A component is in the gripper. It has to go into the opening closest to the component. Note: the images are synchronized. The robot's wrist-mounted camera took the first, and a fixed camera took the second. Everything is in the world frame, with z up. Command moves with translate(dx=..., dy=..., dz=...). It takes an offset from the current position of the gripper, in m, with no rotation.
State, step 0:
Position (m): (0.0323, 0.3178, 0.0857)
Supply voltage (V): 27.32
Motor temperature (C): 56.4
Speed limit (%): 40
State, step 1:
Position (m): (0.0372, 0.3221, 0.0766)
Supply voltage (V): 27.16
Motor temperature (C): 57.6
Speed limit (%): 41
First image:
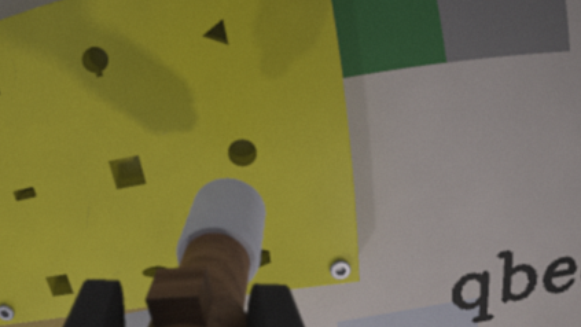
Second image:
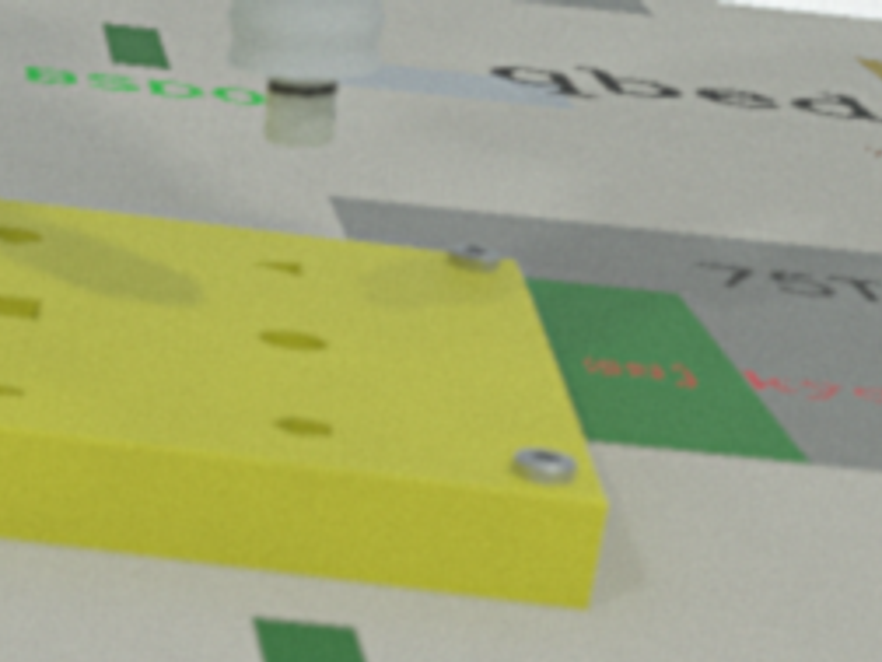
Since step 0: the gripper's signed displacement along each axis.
(0.0049, 0.0043, -0.0091)
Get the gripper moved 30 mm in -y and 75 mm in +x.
translate(dx=0.0750, dy=-0.0300, dz=0.0000)
